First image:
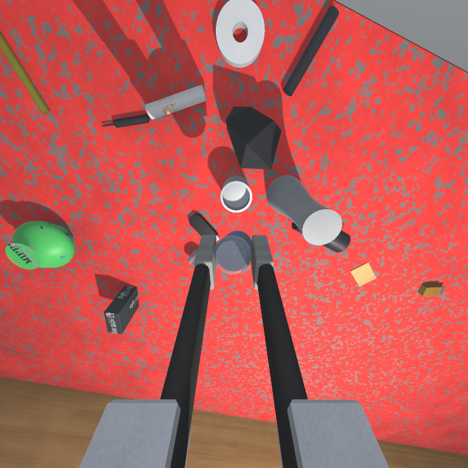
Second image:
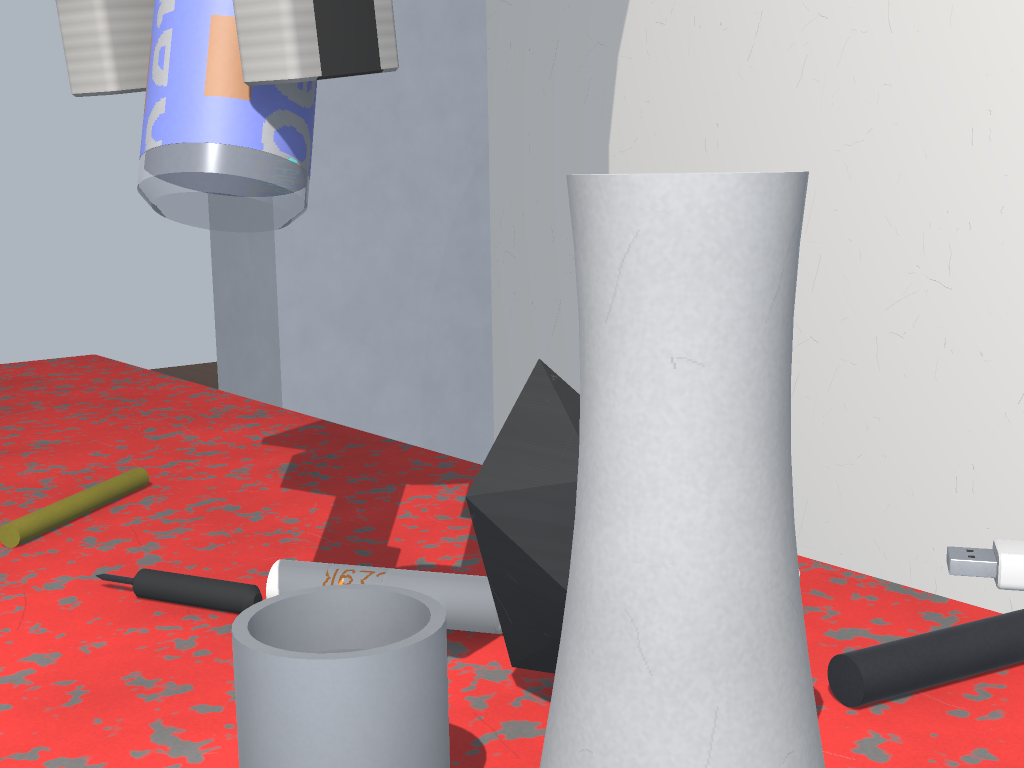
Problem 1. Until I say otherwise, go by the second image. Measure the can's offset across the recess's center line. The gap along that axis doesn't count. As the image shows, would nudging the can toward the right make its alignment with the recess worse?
No
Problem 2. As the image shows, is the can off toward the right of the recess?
No
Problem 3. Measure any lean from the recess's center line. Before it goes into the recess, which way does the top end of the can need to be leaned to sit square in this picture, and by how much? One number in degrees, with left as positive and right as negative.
7°
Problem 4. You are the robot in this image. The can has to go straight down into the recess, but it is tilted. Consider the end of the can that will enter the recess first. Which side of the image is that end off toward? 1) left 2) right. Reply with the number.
1
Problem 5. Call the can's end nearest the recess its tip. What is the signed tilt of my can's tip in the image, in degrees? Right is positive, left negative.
-7°
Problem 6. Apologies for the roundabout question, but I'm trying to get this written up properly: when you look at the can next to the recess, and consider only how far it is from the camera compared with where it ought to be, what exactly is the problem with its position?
It's too close to the camera
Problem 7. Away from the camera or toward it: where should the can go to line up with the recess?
Away from it
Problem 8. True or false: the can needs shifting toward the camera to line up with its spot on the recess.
False
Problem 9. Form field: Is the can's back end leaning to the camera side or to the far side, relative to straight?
The back end leans 18° to the far side.
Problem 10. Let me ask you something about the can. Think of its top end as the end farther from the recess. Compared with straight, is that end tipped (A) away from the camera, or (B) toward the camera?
A
